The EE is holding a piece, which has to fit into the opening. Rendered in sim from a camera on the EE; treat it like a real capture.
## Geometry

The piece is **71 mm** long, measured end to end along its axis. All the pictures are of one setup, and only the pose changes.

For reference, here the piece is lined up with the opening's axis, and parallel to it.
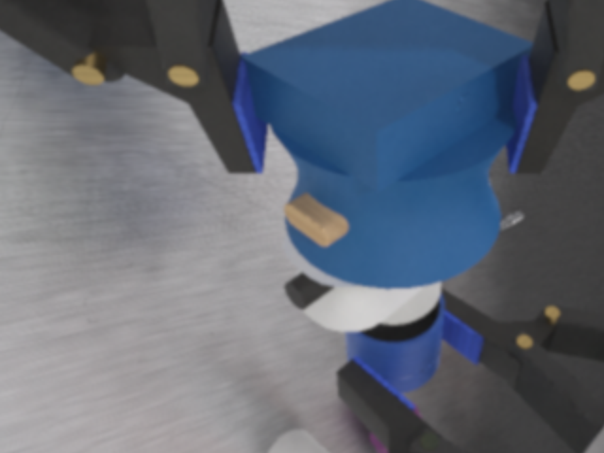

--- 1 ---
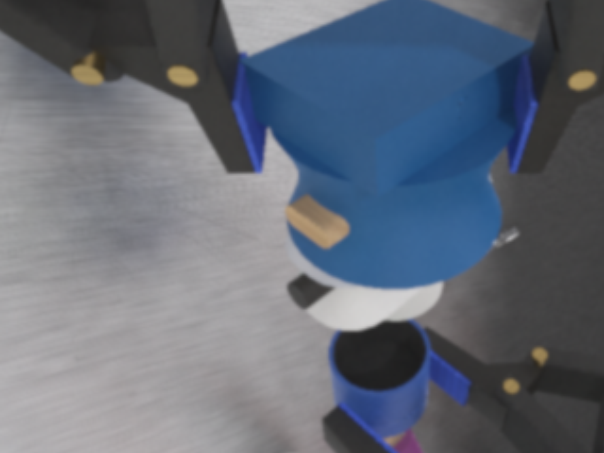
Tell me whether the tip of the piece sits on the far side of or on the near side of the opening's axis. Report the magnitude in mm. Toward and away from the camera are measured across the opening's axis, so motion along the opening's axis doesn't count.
far side, 11 mm
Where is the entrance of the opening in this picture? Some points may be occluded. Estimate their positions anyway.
(379, 350)
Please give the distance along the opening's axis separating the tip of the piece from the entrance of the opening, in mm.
16 mm

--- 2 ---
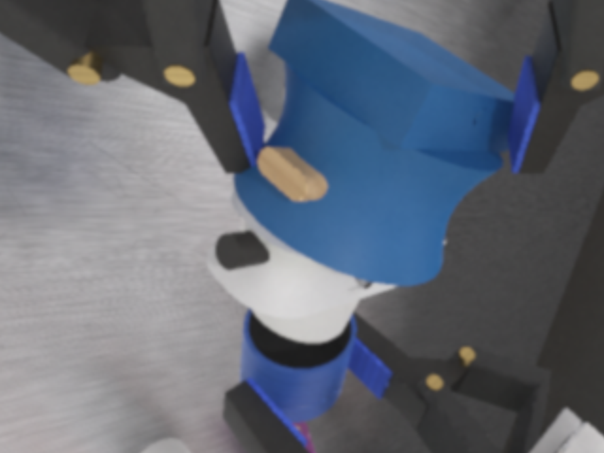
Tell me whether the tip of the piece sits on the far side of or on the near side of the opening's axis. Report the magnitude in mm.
0 mm
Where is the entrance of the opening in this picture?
(301, 325)
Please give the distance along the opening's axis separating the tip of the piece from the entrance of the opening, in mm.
7 mm
